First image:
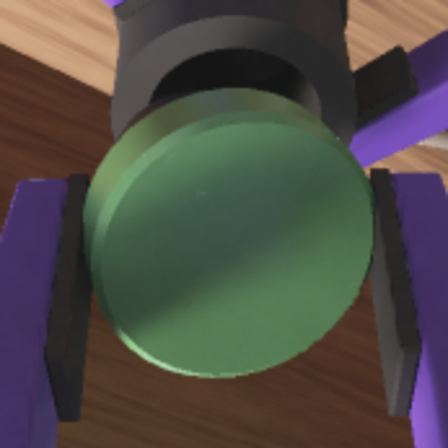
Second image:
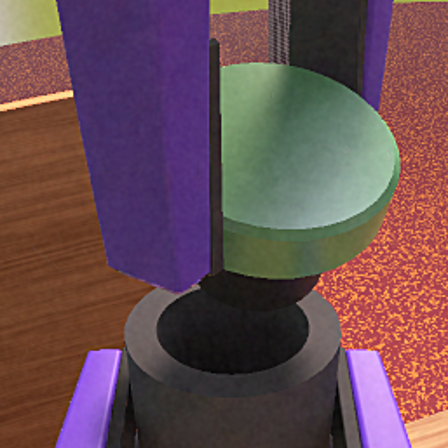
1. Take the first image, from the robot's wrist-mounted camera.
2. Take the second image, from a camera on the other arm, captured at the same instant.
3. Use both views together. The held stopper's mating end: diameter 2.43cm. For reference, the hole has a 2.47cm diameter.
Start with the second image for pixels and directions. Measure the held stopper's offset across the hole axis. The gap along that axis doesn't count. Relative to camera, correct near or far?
Near
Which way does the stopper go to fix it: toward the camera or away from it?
Toward the camera, 5.0 mm.
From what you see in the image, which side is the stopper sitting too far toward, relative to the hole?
The right
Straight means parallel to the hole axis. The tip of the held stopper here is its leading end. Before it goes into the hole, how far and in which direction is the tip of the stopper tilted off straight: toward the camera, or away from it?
22° away from the camera
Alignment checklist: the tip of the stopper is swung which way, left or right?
left
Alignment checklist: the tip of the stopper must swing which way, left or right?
right
